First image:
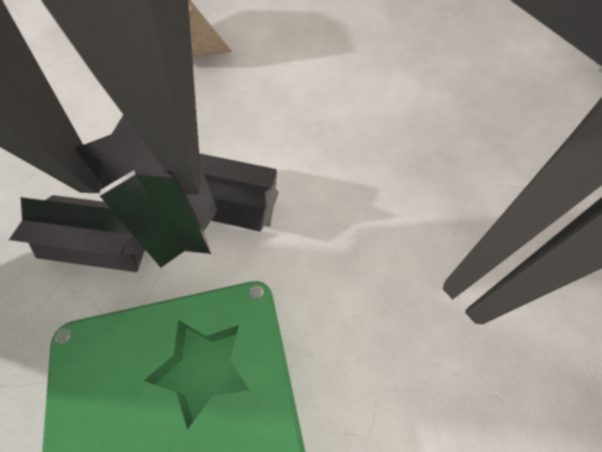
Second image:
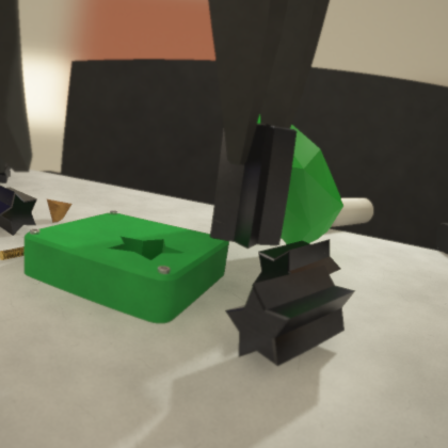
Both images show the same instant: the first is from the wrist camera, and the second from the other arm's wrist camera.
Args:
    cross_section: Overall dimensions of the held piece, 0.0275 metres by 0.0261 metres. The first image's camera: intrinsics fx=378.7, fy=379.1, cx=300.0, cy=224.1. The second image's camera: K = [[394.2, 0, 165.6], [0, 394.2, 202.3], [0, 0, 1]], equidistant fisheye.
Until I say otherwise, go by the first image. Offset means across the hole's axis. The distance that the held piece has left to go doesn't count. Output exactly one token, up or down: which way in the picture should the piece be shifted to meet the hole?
down
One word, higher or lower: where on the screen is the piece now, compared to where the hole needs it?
higher
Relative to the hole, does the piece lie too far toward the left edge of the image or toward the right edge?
It lies too far toward the left edge.
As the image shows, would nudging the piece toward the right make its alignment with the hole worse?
No
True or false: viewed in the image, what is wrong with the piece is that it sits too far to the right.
False
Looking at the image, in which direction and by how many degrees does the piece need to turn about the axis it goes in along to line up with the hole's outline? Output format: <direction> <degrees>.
counterclockwise 14
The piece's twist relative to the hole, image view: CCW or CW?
CW
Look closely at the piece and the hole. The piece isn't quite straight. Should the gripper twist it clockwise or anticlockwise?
anticlockwise
